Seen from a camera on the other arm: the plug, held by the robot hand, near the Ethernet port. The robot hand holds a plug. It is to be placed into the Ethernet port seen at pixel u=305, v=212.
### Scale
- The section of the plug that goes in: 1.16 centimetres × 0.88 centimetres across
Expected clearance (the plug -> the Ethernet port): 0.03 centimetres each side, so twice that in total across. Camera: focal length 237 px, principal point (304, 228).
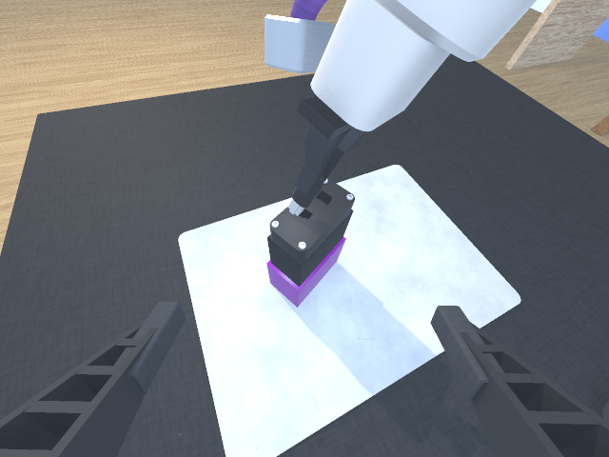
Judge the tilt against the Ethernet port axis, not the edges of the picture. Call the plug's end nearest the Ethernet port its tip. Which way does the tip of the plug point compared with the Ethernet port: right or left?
Left
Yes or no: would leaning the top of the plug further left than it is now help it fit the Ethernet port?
yes
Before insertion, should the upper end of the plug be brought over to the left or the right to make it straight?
left
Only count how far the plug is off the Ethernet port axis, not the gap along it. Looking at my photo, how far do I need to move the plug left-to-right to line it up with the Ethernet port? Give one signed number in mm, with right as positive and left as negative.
+9.3 mm
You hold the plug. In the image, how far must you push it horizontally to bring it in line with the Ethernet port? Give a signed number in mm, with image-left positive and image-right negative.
-9.3 mm
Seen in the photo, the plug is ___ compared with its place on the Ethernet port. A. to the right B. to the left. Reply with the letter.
B
